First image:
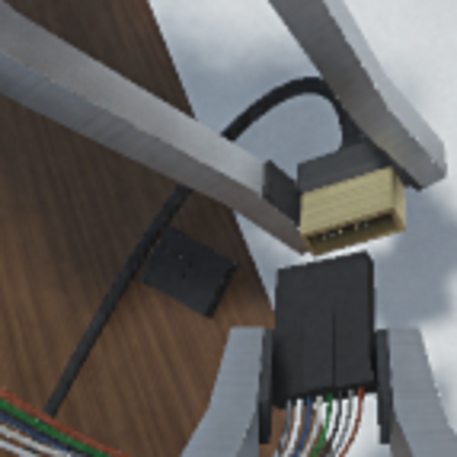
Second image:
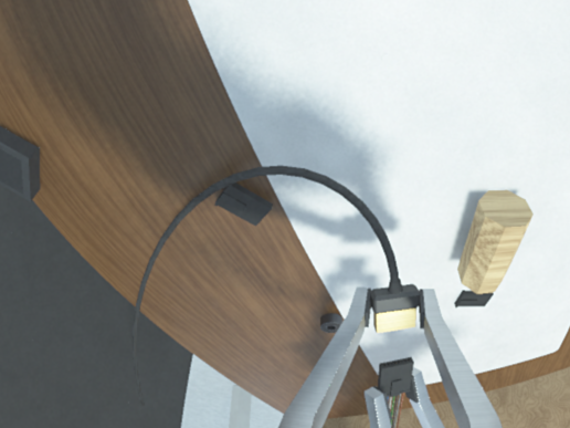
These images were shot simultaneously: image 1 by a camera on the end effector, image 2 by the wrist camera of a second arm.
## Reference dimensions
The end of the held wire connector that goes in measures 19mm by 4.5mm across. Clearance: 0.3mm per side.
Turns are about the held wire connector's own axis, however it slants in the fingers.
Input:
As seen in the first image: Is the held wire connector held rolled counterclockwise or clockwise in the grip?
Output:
counterclockwise

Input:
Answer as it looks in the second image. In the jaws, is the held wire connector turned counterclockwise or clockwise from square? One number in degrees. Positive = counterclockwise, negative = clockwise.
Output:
-21
